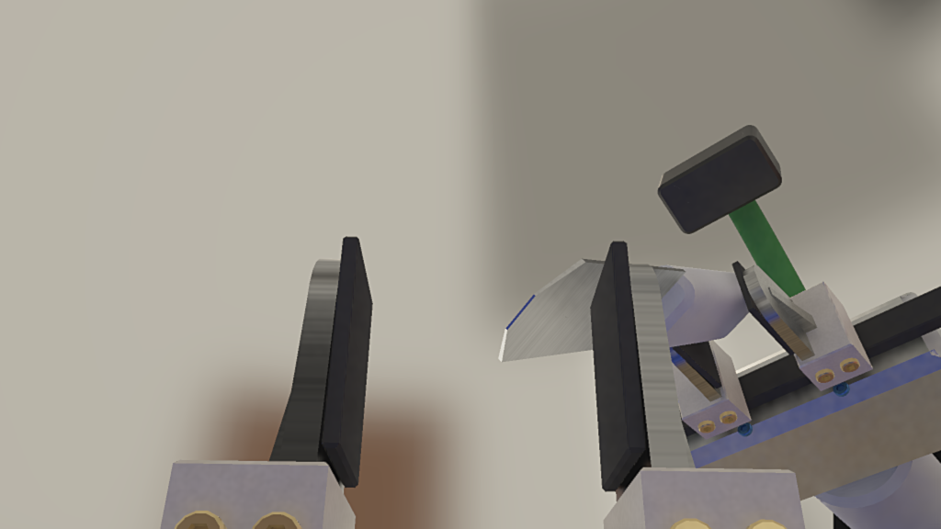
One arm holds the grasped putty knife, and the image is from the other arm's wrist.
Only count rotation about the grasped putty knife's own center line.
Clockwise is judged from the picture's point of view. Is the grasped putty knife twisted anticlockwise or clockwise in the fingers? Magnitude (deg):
Anticlockwise, 20.1°
